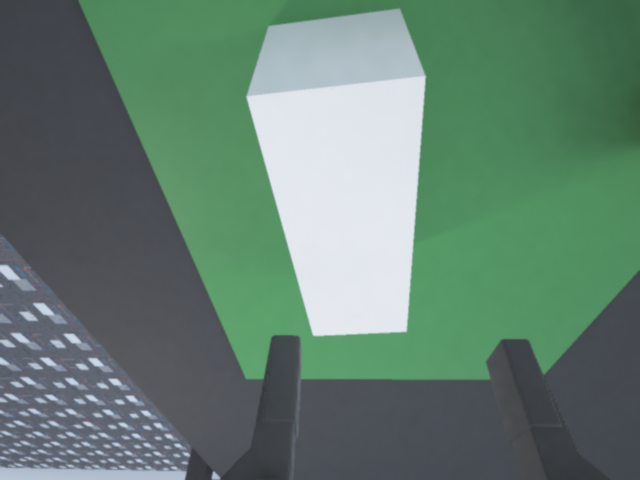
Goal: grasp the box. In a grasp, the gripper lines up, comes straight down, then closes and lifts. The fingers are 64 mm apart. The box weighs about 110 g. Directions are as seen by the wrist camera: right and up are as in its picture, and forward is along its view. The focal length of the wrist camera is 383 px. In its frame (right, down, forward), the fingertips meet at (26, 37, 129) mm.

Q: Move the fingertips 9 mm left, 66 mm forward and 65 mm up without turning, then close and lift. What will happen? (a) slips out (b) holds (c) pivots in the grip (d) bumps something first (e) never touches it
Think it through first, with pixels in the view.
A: Open fingertips: (289, 183) and (415, 184)
Their height above the table: 14 mm
Way in: clear.
The fingers overlap it by 46 mm from their tips.
Width at the pads: 53 mm
Once gripped, the pads press on it about 5° from head-on.
Weight: about 110 g
Center of mass: (348, 203), 2 mm horizontally from the middle of where it's gripped
The pads can hold that.
Answer: b
